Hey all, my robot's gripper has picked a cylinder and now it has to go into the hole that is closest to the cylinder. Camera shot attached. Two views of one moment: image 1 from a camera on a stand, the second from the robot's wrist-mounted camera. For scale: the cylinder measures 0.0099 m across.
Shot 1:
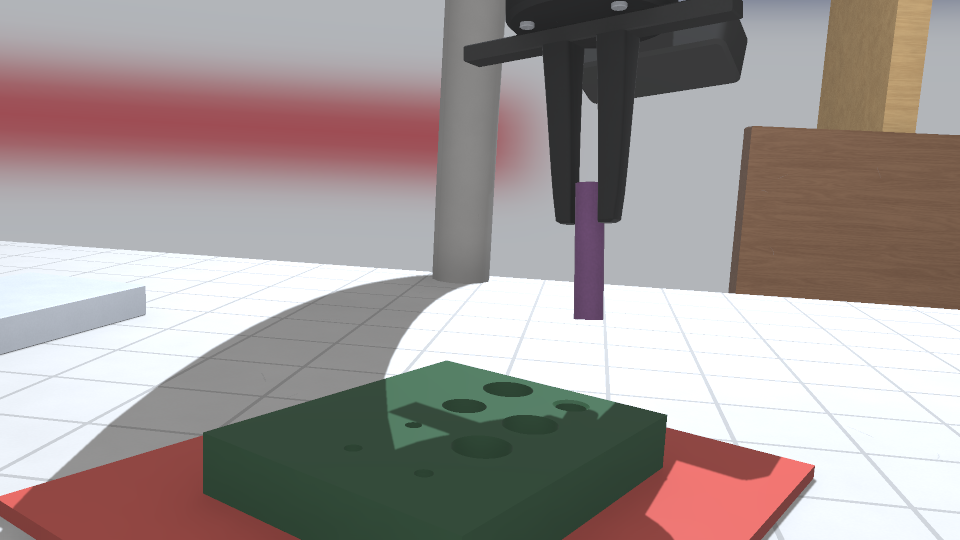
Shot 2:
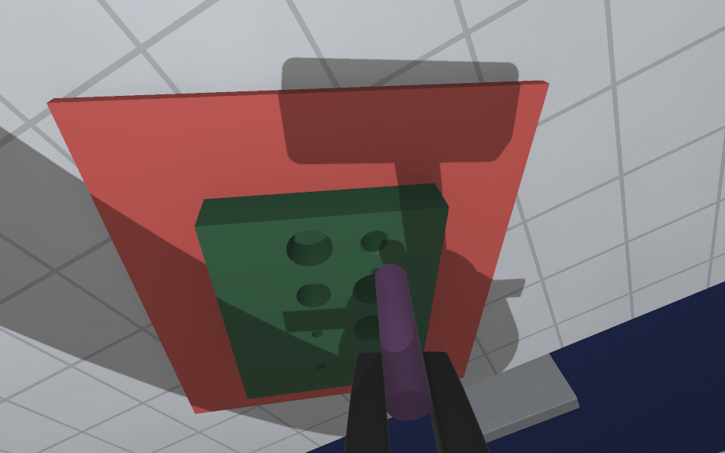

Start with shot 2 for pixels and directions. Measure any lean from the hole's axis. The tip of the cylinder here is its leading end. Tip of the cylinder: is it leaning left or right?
Right.
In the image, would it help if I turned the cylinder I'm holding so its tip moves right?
No
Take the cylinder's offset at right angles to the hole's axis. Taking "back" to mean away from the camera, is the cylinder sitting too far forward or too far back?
too far forward
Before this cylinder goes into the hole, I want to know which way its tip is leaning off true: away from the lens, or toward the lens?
Away from the lens
